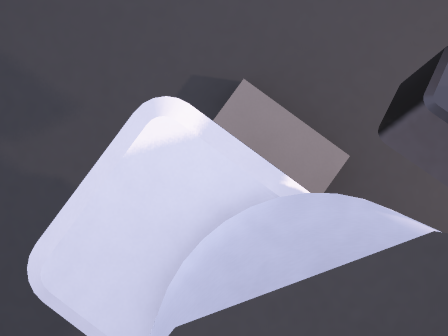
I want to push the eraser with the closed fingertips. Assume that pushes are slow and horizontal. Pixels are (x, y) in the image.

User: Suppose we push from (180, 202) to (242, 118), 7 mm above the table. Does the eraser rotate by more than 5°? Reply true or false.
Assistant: true
